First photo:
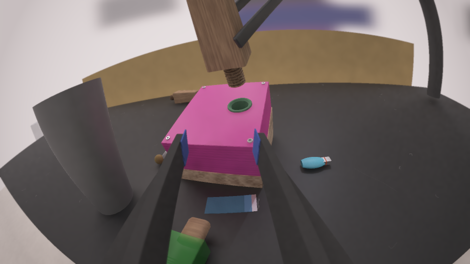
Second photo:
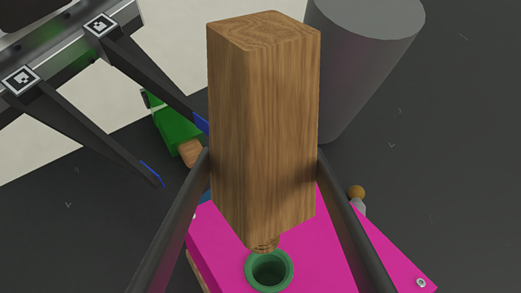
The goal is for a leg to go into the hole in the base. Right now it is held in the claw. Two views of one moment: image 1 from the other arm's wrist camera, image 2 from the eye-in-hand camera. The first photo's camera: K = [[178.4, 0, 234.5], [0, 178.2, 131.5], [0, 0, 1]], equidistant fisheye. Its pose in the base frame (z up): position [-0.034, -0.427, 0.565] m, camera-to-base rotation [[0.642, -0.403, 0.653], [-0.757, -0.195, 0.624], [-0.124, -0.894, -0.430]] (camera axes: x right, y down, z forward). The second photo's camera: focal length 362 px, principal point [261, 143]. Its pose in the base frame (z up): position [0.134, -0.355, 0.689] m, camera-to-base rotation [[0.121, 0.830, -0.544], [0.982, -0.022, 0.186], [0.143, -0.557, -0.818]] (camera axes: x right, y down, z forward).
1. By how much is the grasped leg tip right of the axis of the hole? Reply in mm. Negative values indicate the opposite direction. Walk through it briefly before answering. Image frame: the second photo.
Tip at [261, 239], hole at [268, 267]
Gap along the axis ≈ 23.2 mm
Pushed straight in, it lands at [261, 266]
Its miss has a component of 7.2 px left
Scale that way ≈ 2.1 px/mm
Offset = 7.2 / 2.1 = 3.4 mm
Answer: -3.4
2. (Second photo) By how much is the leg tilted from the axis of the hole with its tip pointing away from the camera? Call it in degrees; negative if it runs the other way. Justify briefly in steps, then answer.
Tip at [261, 239]
50 mm back along its center line: [261, 149]
If it were straight, that would be at [261, 157]
The difference has a component of 9.0 px away from the camera
At about 2.02 px/mm, that's 9.0 / 2.02 = 4.5 mm
Its rear end leans asin(4.5 / 50) = 5° that way, so its tip points towards the camera
Answer: -5
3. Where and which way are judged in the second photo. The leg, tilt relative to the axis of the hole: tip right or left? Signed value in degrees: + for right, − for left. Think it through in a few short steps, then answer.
Tip at [261, 239]
50 mm back along its center line: [261, 149]
If it were straight, that would be at [261, 157]
The difference has a component of 0.3 px left
At about 2.9 px/mm, that's 0.3 / 2.9 = 0.1 mm
Its rear end leans asin(0.1 / 50) = 0° that way
Answer: 0
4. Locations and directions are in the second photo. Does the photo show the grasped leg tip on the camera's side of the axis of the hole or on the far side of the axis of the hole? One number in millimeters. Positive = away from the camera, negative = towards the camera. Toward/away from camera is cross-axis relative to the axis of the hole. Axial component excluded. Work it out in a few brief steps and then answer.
The second photo: tip at [261, 239], hole at [268, 267]
The first photo: tip at [236, 83], hole at [239, 104]
Let g be the gap along the axis, d the offset away from the second photo's camera, and s the offset to the right in the second photo
s ≈ -3.4 mm
In the second photo it looks 11.5 mm out along the axis: 0.48 g + 0.88 d + 0.02 s = 11.5
In the first photo it looks 18.2 mm out along the axis: 0.85 g - 0.32 d + 0.41 s = 18.2
Solving: g = 23.2 mm, d = 0.5 mm
Answer: 0.5
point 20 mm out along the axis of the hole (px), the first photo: [235, 85]
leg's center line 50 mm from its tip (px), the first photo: [220, 28]
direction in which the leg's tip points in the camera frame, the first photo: [0.25, 0.69, 0.68]
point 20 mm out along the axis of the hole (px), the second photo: [269, 244]
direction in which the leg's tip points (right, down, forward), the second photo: [0.00, 0.79, 0.61]
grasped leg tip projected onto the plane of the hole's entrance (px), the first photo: [241, 105]
